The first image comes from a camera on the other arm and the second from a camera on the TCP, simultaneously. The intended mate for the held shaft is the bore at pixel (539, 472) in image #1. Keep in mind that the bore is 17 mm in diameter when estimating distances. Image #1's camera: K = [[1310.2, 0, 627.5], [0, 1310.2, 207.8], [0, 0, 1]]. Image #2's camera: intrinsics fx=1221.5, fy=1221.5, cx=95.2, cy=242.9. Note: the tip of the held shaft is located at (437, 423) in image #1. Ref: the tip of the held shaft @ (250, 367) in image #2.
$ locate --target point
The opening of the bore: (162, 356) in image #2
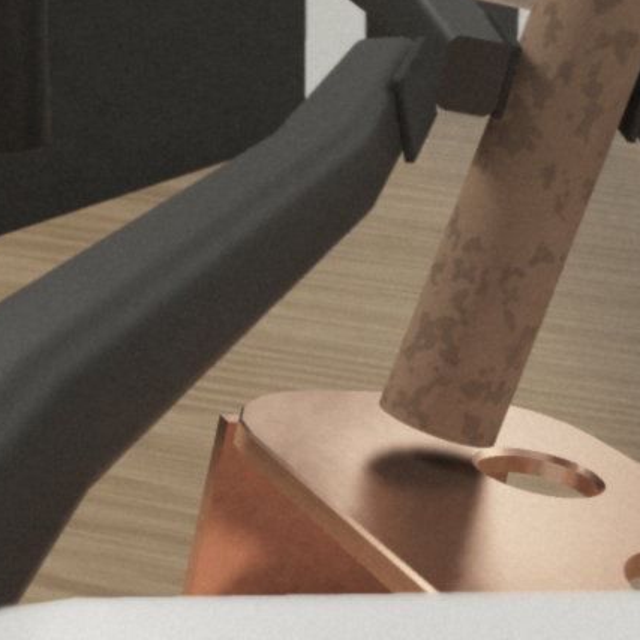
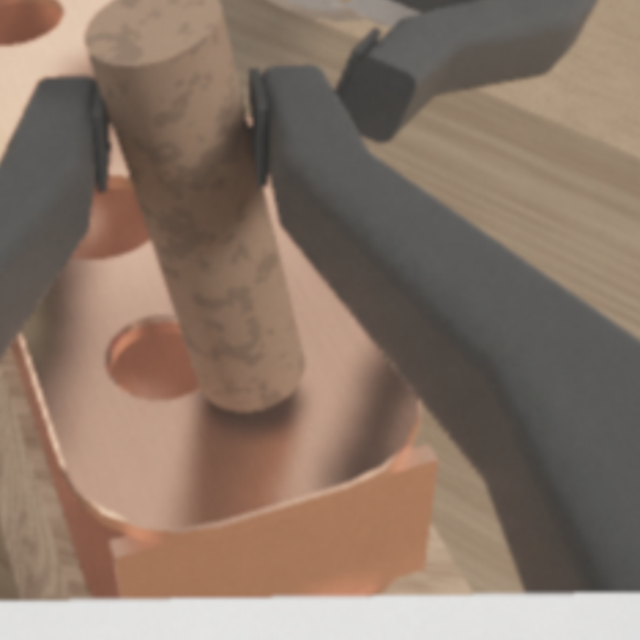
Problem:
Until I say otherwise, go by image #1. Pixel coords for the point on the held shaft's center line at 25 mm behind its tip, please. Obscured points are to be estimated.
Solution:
(503, 251)
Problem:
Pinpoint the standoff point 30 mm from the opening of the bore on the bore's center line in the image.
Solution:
(589, 259)
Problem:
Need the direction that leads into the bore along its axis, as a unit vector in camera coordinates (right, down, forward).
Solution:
[-0.23, 0.97, 0.09]
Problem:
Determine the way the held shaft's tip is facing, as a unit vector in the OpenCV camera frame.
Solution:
[-0.36, 0.93, 0.01]
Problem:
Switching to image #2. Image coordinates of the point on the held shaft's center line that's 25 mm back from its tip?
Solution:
(217, 254)
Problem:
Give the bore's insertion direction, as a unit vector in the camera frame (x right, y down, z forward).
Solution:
[0.11, 0.74, 0.67]
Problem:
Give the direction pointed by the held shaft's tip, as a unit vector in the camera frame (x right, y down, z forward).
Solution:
[0.27, 0.70, 0.66]
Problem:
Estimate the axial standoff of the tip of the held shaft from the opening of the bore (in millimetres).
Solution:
3.2
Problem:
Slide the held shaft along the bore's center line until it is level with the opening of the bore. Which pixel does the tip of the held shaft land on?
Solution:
(250, 381)
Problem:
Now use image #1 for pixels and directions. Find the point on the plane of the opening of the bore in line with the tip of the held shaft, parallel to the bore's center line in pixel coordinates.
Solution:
(431, 445)
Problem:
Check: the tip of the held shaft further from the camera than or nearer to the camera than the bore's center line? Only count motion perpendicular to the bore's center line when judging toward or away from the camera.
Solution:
Further
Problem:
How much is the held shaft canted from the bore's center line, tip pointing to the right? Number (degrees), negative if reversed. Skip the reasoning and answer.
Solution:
-8
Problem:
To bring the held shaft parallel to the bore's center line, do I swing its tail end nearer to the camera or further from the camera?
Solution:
Nearer
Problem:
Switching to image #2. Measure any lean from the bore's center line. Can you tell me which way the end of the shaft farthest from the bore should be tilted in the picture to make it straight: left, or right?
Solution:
Right
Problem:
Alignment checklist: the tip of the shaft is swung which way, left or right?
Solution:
right
